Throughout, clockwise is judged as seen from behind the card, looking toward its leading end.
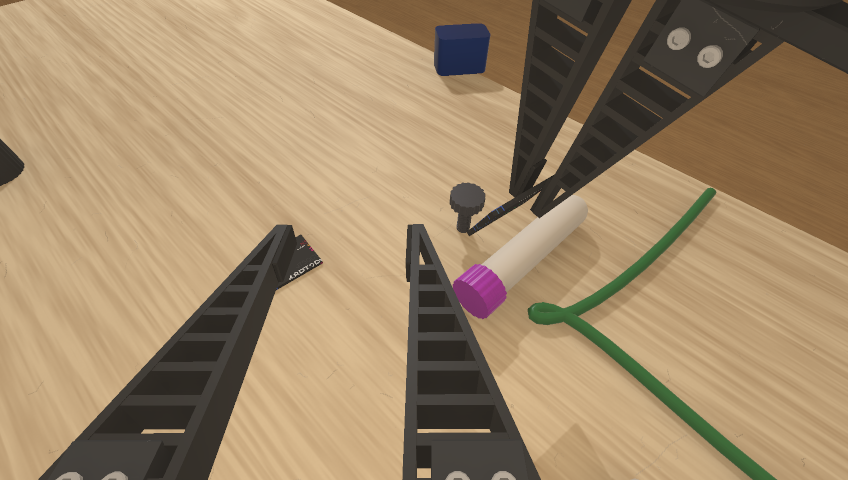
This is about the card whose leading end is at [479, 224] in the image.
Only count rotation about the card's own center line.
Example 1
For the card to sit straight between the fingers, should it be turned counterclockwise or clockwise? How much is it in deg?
18° clockwise
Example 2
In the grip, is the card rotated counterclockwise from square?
yes
